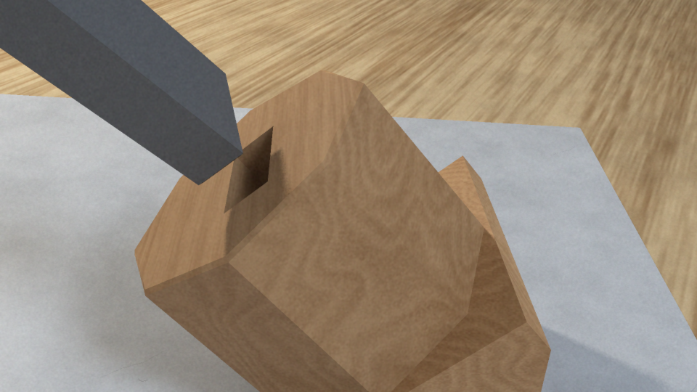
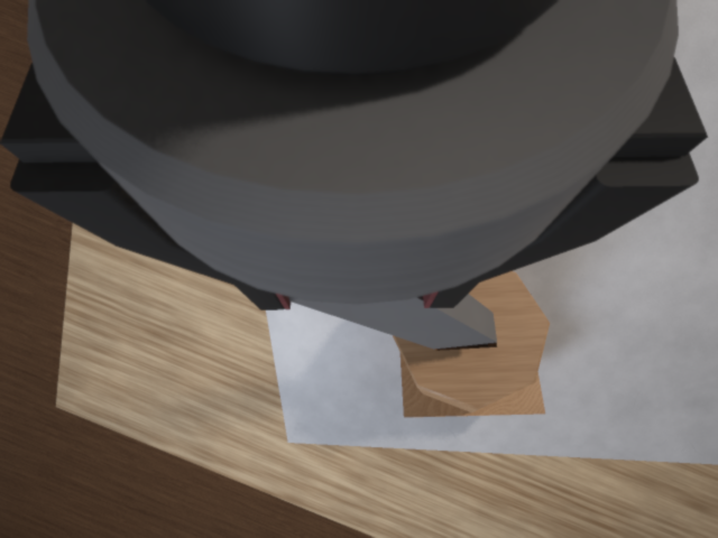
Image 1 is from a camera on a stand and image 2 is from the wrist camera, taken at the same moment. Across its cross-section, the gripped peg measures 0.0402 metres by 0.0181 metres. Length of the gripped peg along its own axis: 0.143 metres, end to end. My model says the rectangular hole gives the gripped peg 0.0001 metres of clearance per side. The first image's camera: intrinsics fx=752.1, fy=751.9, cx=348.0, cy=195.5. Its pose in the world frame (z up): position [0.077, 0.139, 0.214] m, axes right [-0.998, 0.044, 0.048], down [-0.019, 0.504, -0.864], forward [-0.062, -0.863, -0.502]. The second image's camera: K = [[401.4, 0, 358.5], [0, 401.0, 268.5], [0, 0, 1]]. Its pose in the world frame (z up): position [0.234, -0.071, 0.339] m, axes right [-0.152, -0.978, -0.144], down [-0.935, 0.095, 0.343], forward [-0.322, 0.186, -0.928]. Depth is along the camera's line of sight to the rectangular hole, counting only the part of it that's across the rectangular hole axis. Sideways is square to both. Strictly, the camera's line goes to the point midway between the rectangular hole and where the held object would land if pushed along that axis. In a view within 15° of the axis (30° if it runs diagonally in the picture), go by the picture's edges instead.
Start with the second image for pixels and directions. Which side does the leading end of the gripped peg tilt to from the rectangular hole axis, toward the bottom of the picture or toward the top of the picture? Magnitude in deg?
1 degree up
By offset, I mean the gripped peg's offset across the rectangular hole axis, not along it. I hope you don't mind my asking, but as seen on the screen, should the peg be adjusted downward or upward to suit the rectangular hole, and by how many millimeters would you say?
Upward, 1.2 mm
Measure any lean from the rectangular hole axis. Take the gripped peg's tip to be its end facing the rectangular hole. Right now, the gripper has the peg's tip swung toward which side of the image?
Right
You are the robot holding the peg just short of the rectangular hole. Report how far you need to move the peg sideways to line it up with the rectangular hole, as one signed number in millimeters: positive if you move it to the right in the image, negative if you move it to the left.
+1.0 mm
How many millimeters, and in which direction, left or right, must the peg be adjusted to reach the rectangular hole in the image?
1.0 mm, right
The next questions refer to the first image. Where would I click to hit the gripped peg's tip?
(215, 129)
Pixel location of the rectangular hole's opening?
(249, 167)
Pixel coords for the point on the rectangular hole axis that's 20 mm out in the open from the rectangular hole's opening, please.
(208, 125)
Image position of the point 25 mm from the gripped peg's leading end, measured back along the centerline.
(159, 85)
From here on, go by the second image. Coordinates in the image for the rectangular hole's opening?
(463, 335)
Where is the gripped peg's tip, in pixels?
(463, 331)
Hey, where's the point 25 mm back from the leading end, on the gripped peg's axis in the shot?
(449, 324)
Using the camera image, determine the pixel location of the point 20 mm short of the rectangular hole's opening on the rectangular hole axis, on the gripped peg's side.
(464, 329)
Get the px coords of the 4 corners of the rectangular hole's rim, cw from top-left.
(432, 324), (493, 319), (497, 347), (434, 350)
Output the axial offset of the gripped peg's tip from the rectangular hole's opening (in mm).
18.0
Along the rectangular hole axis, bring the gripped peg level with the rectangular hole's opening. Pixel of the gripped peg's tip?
(462, 337)
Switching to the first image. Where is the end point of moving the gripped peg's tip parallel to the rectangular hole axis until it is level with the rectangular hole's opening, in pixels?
(252, 166)
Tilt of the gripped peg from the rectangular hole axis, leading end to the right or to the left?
right
